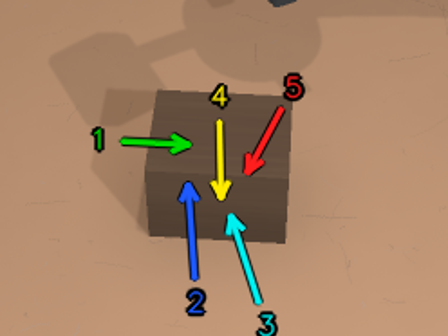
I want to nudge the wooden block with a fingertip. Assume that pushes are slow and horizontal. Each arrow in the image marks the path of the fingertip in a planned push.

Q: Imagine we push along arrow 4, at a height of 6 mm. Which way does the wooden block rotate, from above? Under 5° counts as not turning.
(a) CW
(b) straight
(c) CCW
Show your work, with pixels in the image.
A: The push goes from (219, 122) to (221, 197).
In the image, it goes mostly down.
The center of mass is at (220, 166). Projected to the push's height, it's at (221, 191).
The push's line passes through the center of mass.
Pushing down, through the center of mass, slides it with almost no turn.
Answer: b
